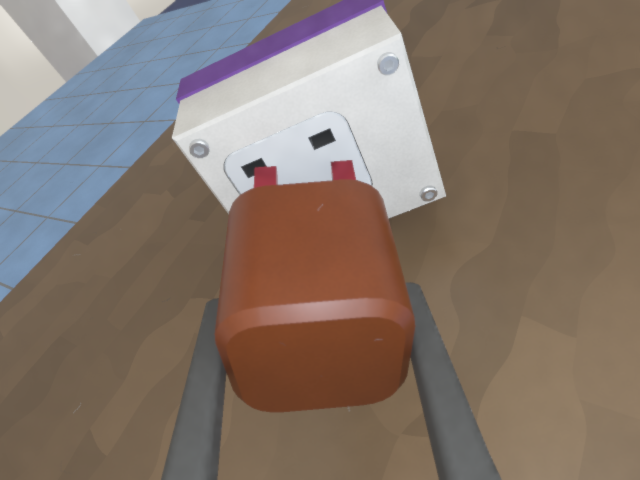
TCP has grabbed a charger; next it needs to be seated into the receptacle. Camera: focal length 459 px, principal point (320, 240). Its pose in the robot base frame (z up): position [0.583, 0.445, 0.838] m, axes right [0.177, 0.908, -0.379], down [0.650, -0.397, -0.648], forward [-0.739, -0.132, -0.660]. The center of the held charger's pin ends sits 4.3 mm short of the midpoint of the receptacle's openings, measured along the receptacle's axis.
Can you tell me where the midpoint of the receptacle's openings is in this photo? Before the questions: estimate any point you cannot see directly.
(300, 177)
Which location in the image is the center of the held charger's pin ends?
(306, 193)
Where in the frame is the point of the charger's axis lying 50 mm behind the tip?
(315, 328)
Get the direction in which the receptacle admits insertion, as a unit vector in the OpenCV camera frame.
[-0.12, -0.67, 0.73]
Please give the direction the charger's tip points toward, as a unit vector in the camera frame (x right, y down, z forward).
[-0.07, -0.69, 0.72]
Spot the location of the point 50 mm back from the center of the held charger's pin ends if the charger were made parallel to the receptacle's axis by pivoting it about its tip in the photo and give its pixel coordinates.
(327, 325)
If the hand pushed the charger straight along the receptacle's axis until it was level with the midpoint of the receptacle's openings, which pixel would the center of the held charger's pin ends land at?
(304, 185)
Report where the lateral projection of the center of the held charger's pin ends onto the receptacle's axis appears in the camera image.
(302, 185)
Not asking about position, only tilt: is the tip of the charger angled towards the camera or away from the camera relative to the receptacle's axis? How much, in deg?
towards, 0.9°
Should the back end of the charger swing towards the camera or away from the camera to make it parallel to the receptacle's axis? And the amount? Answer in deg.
towards, 0.9°
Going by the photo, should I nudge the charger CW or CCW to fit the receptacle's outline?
Nudge it 19.5° CCW.
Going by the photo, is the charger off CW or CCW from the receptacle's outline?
It's off 19.5° CW.
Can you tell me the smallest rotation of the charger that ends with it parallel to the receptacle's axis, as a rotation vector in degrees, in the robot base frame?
[0, 0, 3]
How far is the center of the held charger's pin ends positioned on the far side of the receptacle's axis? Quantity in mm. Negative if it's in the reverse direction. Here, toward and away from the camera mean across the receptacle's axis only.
3.3
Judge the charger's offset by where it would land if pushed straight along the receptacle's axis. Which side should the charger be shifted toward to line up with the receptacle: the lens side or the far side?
the lens side
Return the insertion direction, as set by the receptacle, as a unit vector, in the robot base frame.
[-1.00, 0.06, 0.00]
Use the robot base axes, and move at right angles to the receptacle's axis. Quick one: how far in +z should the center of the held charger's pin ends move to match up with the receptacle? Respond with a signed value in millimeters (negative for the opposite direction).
3.4
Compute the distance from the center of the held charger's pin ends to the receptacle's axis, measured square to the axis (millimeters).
3.4 mm
